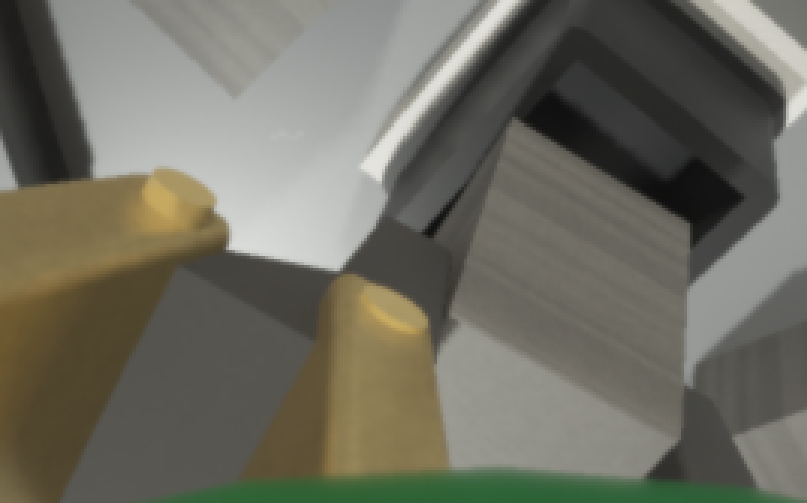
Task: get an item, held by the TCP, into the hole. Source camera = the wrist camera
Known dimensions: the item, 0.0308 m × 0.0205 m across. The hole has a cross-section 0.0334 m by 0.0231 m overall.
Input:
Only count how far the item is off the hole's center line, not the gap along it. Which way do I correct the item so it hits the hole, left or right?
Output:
right
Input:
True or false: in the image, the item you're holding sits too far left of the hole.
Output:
True
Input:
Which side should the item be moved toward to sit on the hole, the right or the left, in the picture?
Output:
right
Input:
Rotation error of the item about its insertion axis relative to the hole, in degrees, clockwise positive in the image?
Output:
-8
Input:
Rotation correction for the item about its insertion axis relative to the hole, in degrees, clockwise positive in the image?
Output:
+8
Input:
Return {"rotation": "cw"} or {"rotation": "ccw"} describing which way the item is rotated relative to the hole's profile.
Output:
{"rotation": "ccw"}
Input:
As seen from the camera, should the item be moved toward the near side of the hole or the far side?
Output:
near
